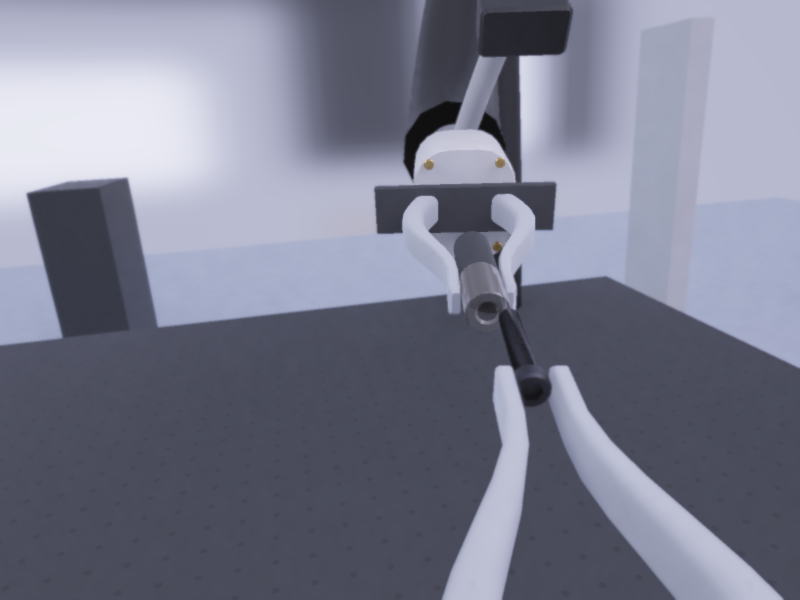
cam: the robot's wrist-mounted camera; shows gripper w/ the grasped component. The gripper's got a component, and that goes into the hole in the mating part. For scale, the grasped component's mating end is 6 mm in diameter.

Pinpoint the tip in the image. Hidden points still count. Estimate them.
[508, 316]

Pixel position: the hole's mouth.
[487, 312]

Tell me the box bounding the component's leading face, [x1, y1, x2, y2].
[498, 307, 518, 325]

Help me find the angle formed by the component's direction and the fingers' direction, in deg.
0 degrees

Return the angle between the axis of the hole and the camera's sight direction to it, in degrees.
28 degrees

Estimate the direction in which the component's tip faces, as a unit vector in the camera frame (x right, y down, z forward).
[0.00, -0.44, 0.90]

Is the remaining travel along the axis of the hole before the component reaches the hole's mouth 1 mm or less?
No

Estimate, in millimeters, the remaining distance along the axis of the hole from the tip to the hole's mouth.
11.1 mm

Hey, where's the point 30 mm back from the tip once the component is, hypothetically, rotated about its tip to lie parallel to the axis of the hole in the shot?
[527, 375]

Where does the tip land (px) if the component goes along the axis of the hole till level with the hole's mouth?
[502, 299]

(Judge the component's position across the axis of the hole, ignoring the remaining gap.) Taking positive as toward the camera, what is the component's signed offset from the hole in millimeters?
+3.0 mm

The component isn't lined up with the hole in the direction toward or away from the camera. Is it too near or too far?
Too near
